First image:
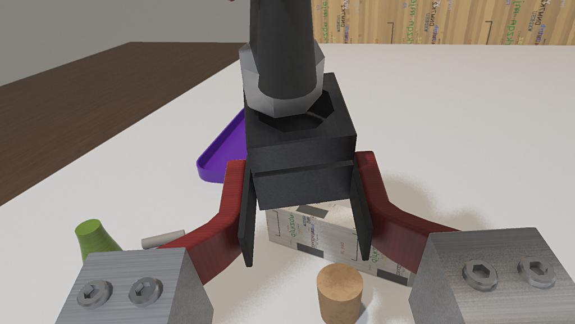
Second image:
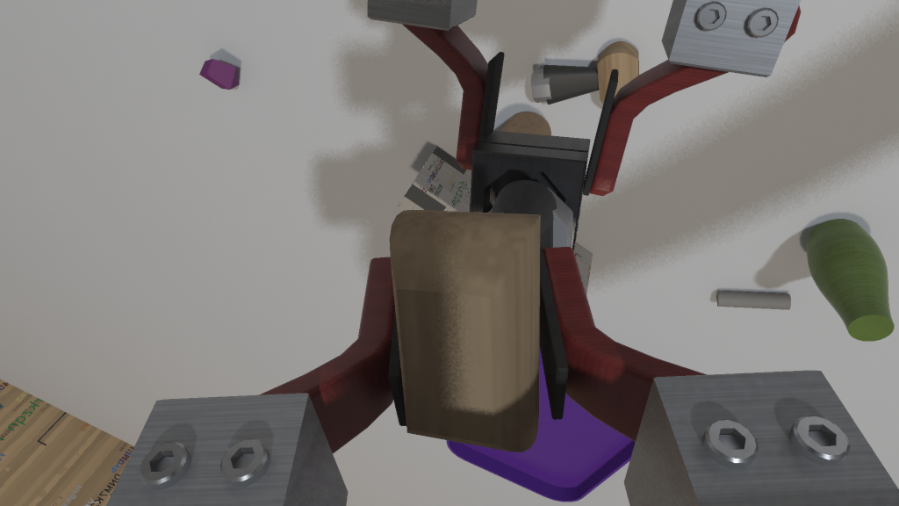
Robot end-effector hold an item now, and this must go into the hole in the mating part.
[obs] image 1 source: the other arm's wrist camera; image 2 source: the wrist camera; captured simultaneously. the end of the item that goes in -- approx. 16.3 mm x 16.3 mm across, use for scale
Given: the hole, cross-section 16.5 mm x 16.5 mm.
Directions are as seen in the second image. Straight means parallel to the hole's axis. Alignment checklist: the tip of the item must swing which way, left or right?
left
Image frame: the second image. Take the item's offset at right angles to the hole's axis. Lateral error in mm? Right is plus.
2.9 mm
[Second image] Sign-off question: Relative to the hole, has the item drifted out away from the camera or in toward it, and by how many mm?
Out away from the camera, 1.5 mm
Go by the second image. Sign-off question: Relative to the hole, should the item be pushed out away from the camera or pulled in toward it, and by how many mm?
In toward the camera, 1.5 mm
